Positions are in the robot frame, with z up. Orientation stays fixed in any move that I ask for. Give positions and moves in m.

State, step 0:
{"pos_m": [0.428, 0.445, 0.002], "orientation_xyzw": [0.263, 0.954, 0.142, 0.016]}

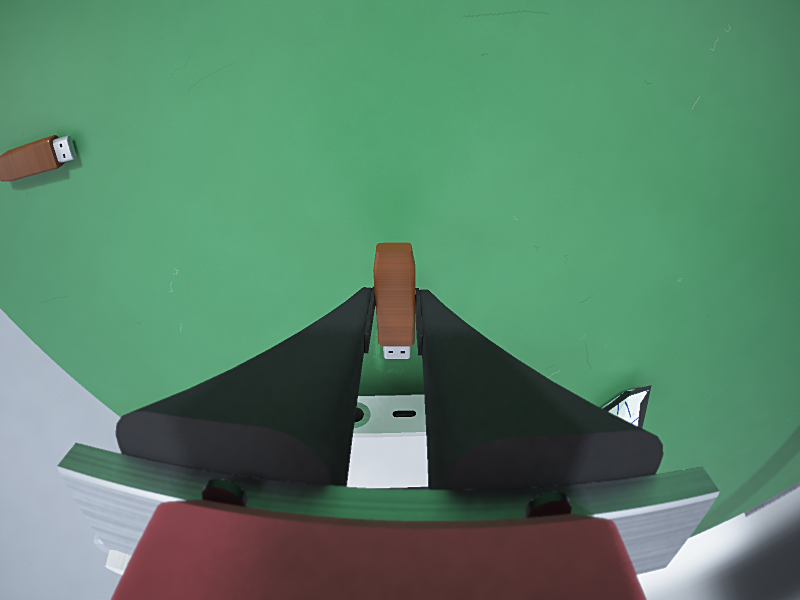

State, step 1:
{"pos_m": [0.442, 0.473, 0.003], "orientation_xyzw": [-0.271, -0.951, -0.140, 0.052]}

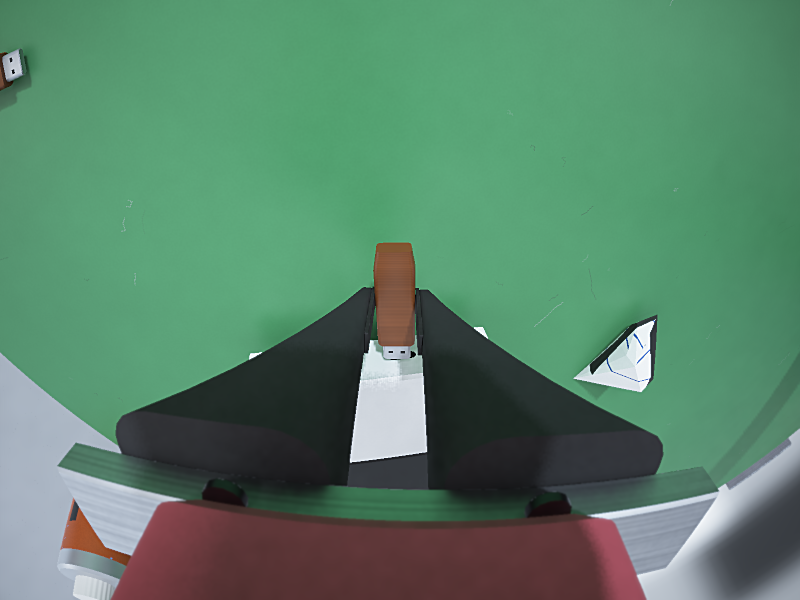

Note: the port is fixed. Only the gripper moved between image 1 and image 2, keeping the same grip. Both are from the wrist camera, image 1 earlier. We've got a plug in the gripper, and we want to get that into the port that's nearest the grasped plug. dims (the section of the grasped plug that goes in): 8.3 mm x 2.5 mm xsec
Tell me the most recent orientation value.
[-0.271, -0.951, -0.140, 0.052]
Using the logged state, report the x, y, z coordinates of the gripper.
[0.442, 0.473, 0.003]
